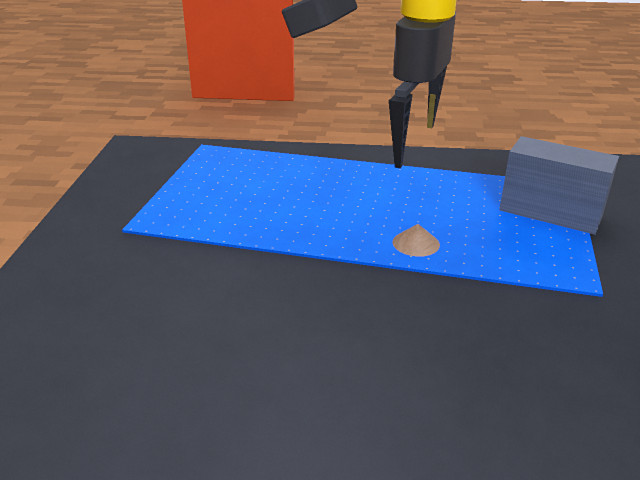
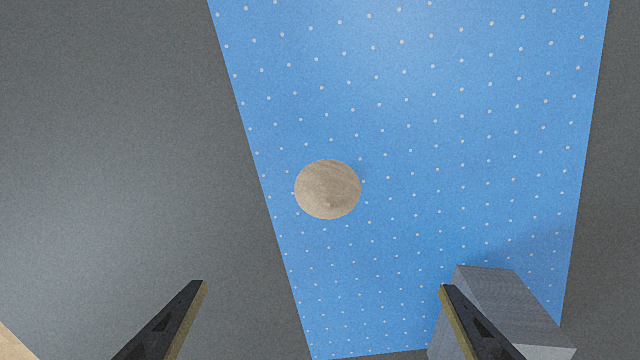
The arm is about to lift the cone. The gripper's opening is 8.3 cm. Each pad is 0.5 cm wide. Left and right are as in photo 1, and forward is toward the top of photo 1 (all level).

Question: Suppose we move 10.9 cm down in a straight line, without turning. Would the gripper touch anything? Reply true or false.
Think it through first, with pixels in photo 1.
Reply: Path of the gripper's tip: (415, 145) to (405, 253)
Height above the table: 9.7 cm to -1.3 cm
After 9.7 cm, a finger hits the table at (417, 220).
Answer: true
